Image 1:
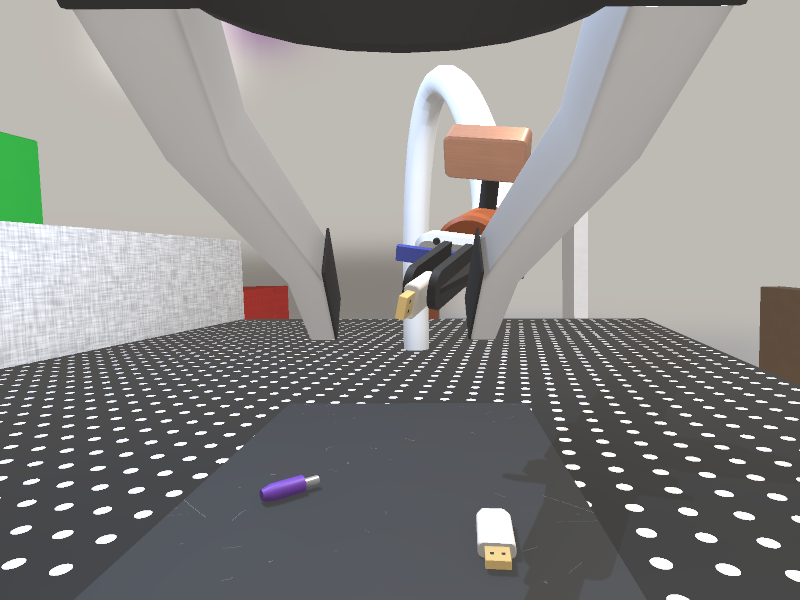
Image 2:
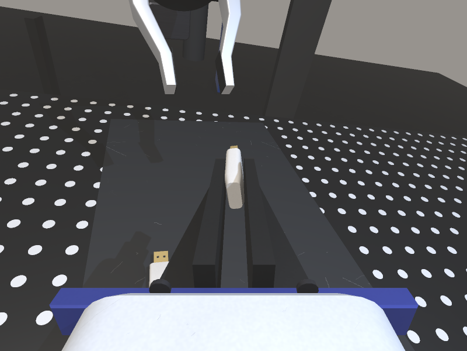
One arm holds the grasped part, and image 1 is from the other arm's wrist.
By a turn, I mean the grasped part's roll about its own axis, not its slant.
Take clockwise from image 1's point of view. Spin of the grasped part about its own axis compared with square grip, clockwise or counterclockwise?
Clockwise
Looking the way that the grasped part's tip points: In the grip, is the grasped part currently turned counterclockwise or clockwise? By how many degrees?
7° counterclockwise
